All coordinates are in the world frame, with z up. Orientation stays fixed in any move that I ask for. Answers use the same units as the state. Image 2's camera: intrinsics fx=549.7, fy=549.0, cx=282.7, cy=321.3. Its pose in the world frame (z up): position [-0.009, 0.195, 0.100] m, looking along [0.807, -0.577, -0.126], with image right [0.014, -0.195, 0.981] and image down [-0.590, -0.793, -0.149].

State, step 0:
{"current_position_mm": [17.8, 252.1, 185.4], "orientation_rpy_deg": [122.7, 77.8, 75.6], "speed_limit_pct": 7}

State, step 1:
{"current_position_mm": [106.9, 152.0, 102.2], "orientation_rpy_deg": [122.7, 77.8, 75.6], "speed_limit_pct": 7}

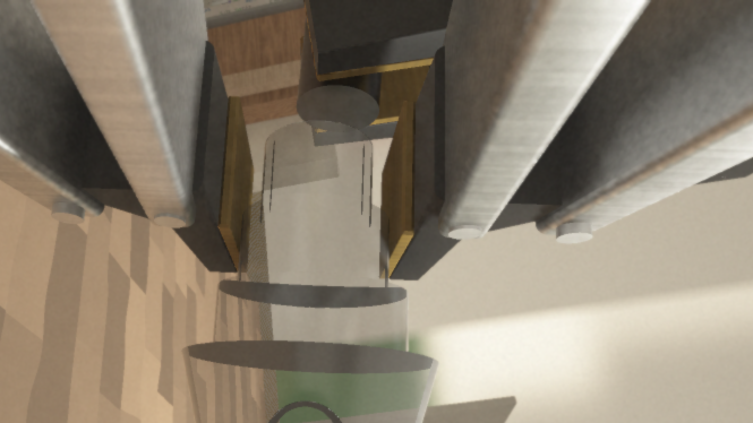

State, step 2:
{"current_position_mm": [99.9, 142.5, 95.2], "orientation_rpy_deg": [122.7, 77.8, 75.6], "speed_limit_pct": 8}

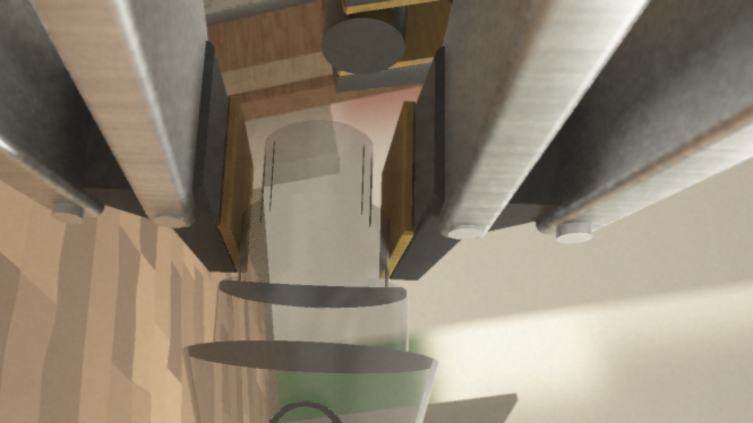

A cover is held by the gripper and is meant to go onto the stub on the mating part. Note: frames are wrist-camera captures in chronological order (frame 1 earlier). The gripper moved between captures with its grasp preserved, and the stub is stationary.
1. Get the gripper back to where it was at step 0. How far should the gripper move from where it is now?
[-82.1, 109.6, 90.2]
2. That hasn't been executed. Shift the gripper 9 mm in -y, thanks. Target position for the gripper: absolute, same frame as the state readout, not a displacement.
[99.9, 133.5, 95.2]
